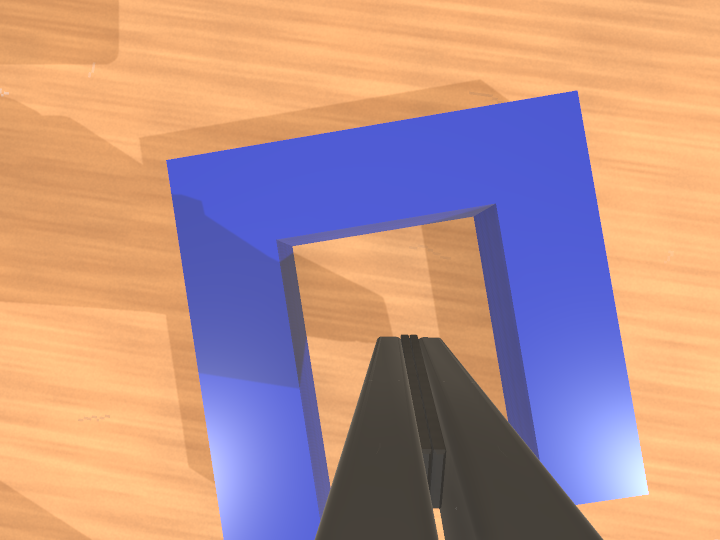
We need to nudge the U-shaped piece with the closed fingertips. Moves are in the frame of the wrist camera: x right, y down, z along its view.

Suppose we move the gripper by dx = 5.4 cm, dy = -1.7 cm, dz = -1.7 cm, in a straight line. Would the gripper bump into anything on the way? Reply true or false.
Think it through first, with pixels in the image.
Path of the gripper's tip: [408, 354] to [679, 289]
Height above the table: 1.2 cm to 2.9 cm
After 1.9 cm, a finger hits the U-shaped piece at [520, 340].
Answer: true

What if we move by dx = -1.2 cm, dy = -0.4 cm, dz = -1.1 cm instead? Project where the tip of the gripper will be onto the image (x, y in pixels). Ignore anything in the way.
[361, 346]

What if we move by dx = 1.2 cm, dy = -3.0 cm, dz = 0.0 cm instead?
[457, 234]
